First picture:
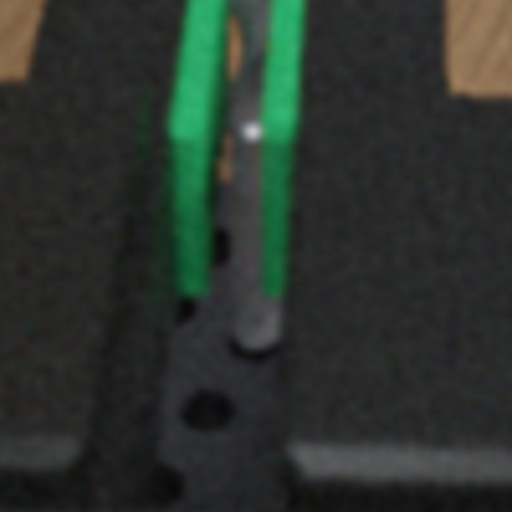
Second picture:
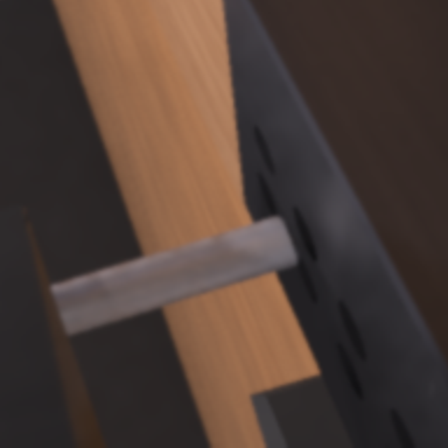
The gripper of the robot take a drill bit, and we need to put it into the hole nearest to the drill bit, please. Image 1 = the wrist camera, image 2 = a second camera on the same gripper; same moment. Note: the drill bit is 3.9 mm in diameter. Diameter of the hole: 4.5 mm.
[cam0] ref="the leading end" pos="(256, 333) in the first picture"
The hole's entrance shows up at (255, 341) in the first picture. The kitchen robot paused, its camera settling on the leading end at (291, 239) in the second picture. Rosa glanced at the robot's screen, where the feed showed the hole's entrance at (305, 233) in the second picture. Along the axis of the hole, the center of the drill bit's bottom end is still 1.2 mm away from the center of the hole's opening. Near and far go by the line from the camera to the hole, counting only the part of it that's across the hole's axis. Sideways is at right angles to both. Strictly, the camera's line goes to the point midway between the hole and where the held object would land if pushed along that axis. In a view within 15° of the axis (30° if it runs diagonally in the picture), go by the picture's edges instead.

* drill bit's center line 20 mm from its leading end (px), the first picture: (253, 155)
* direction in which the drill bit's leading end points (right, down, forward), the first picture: [-0.02, 0.82, 0.58]
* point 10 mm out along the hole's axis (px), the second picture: (186, 270)
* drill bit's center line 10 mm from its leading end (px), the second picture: (172, 275)
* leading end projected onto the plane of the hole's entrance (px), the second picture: (305, 234)
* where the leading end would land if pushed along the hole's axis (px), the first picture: (256, 343)
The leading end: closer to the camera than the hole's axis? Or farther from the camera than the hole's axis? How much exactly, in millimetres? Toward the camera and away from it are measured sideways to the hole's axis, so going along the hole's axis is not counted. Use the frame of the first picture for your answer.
0.2 mm closer
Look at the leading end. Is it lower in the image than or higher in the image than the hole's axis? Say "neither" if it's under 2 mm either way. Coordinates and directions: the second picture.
neither
